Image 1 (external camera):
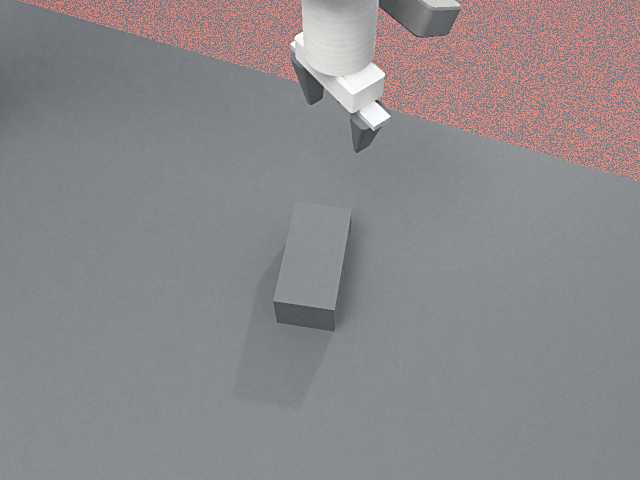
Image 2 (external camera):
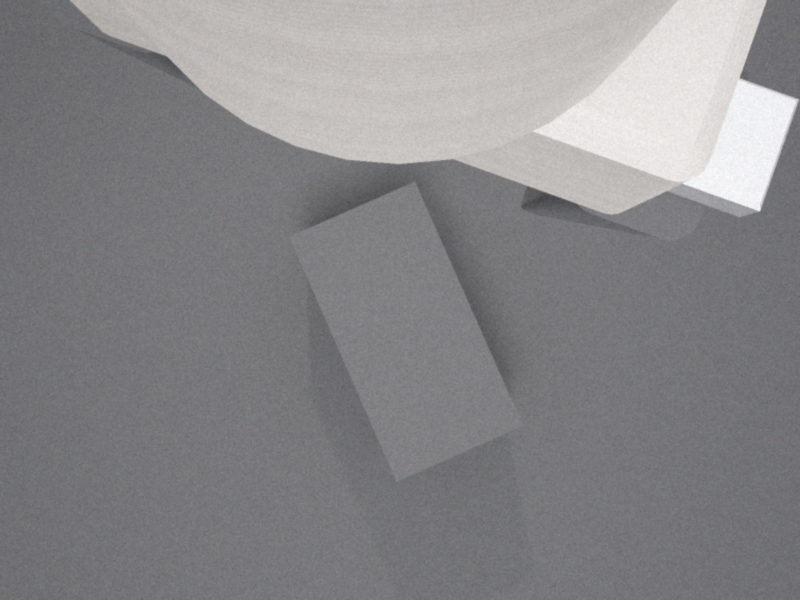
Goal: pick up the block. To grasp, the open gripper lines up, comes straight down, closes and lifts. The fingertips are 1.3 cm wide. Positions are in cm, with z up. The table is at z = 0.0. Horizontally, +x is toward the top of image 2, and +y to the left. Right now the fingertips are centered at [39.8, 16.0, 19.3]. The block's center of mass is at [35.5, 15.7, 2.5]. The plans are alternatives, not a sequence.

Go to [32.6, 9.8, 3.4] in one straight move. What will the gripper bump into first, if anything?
The block

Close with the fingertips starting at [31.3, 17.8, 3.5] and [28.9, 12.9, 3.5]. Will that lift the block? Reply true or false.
false

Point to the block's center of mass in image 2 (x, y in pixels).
[405, 329]

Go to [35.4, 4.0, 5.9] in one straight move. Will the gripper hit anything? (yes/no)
no

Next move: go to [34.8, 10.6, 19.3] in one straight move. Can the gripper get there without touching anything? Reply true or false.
true

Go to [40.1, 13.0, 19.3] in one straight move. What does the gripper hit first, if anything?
Nothing
